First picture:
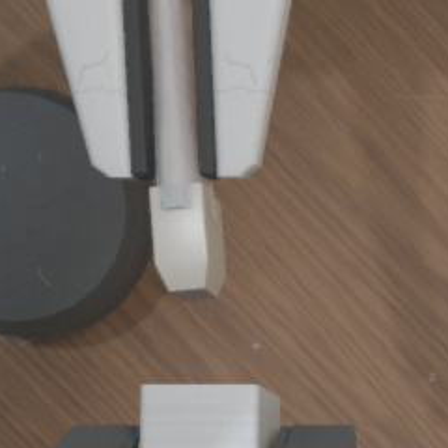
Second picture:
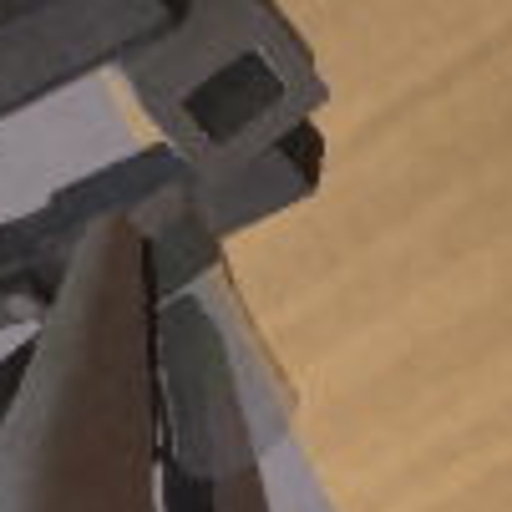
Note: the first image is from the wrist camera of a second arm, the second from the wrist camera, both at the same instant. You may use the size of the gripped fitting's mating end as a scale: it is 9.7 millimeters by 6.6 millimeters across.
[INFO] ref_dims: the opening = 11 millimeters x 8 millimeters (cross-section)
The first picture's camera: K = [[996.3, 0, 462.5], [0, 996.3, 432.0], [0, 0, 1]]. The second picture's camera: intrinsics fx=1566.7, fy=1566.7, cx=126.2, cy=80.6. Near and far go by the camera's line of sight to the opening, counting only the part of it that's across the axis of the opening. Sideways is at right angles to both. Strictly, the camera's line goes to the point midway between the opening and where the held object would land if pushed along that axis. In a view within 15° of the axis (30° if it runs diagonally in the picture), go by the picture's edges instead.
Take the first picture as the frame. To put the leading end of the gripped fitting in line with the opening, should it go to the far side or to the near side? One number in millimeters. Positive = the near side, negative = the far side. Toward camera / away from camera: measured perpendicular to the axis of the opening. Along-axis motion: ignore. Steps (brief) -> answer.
The first picture: tip at (193, 294), opening at (214, 391)
The second picture: tip at (157, 215), opening at (235, 97)
Let g be the gap along the axis, d the offset away from the first picture's camera, and s the offset to the right in the first picture
s ≈ -2.9 mm
In the first picture it looks 12.2 mm out along the axis: 1.0 g - 0.1 d = 12.2
In the second picture it looks -14.8 mm across the axis (right is positive): 0.95 d + 0.3 s = -14.8
Solving: g = 10.7 mm, d = -14.7 mm
=> -14.7

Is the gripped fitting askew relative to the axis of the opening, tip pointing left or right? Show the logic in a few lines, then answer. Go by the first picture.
Tip at (193, 294)
30 mm back along its center line: (175, 64)
If it were straight, that would be at (197, 63)
The difference has a component of 21.5 px left
At about 8.12 px/mm, that's 21.5 / 8.12 = 2.6 mm
Its rear end leans asin(2.6 / 30) = 5° that way, so its tip points right
=> Right

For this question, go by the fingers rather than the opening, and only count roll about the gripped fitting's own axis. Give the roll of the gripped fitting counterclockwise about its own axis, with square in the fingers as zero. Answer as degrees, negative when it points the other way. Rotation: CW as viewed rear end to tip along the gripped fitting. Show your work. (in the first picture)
Across its tip, its midline runs from (175, 296) to (211, 293)
Square in the fingers, that would run from (175, 296) to (211, 293)
So it's rolled about 0°
=> 0

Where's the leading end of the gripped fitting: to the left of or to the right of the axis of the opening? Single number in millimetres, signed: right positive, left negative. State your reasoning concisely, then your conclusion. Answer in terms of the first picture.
Tip at (193, 294), opening at (214, 391)
Gap along the axis ≈ 10.9 mm
Pushed straight in, it lands at (192, 380)
Its miss has a component of 22.2 px left
Scale that way ≈ 7.74 px/mm
Offset = 22.2 / 7.74 = 2.9 mm
=> -2.9
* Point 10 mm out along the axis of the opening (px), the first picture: (215, 321)
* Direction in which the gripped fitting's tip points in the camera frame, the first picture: [0.09, 0.99, -0.05]
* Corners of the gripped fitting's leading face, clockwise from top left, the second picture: (122, 217), (169, 183), (192, 212), (145, 246)
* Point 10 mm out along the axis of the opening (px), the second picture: (256, 128)
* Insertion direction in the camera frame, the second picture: [-0.17, -0.34, 0.92]
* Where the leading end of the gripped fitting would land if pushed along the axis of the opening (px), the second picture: (140, 176)
